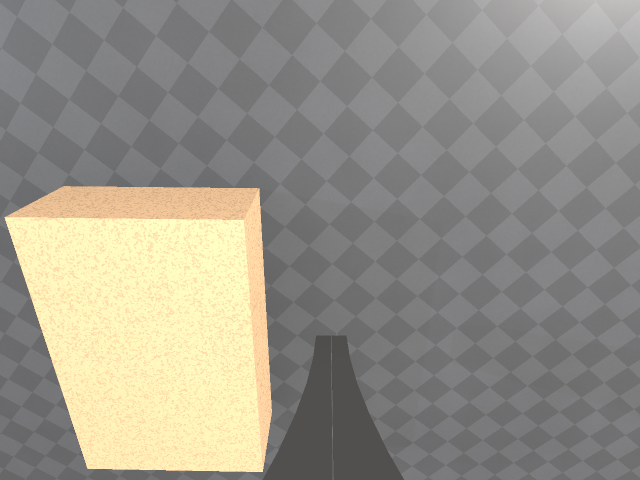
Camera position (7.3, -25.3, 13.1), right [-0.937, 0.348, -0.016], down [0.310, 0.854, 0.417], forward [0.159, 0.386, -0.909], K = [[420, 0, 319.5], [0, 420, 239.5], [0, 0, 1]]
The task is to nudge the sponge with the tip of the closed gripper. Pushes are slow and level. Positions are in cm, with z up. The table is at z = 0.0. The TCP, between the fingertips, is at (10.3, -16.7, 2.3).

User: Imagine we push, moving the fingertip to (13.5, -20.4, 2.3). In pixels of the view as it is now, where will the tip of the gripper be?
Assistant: (191, 292)

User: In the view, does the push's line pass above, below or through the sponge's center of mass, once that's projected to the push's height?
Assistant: Above it

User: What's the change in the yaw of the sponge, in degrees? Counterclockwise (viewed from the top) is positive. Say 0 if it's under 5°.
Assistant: 21

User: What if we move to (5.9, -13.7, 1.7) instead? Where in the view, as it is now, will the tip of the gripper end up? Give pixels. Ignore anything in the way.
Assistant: (479, 375)

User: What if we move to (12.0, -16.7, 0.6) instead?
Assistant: (288, 336)
